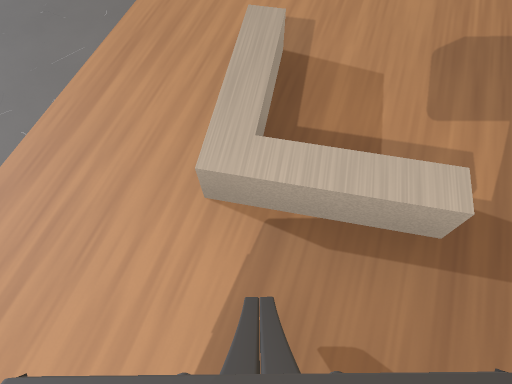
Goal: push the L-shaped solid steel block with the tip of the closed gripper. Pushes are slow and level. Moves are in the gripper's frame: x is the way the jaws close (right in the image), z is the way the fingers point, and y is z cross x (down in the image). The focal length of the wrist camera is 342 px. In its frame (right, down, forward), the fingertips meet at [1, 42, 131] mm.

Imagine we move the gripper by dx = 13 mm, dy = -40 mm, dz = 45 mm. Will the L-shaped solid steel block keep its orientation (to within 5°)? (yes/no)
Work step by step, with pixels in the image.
The push goes from [259, 301] to [286, 166].
In the image, it goes mostly up.
The center of mass is at [290, 134].
The push's line passes through the center of mass.
Pushing up, through the center of mass, slides it with almost no turn.
Answer: yes
